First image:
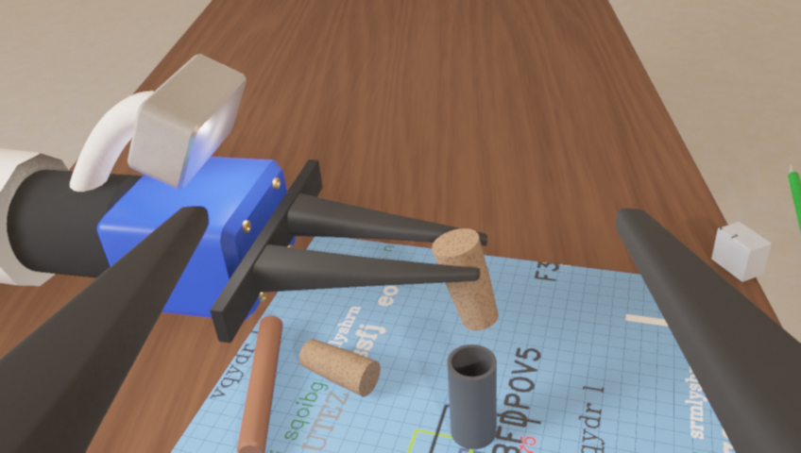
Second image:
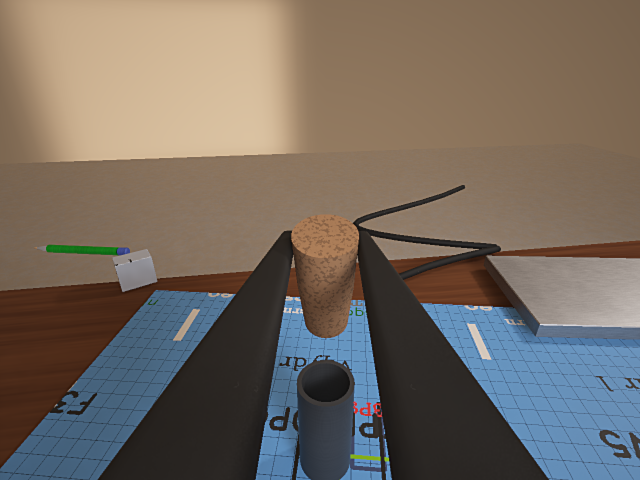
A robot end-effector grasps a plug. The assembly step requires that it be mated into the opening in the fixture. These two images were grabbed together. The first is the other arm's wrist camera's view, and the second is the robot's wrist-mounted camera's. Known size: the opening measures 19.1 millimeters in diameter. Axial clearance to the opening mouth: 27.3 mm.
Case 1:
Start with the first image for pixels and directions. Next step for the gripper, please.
Tilt the plug's rear end 14° to the right and 3° toward the viewer, pivoting on its tip. Move the plug 4.3 mm to the left and 0.7 mm away from the viewer. Then guide it straight in.
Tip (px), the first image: [480, 318]
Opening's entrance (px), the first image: [471, 361]
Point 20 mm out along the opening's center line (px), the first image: [471, 329]
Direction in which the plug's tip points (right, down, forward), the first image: [0.31, 0.82, 0.48]
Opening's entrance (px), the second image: [325, 381]
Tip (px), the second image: [326, 319]
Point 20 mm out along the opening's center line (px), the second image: [326, 342]
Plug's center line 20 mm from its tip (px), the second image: [325, 283]
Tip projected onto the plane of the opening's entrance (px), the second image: [325, 372]
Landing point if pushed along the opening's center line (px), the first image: [481, 362]
